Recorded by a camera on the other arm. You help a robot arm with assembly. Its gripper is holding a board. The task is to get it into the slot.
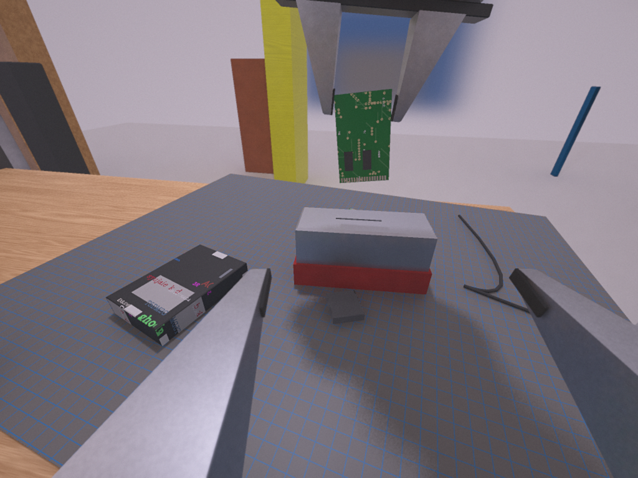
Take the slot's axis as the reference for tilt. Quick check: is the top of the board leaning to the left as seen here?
Yes.
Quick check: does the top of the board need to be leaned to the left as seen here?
No.
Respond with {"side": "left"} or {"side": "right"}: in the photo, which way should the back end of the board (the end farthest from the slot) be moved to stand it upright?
{"side": "right"}
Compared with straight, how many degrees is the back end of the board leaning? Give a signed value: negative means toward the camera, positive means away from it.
-2°
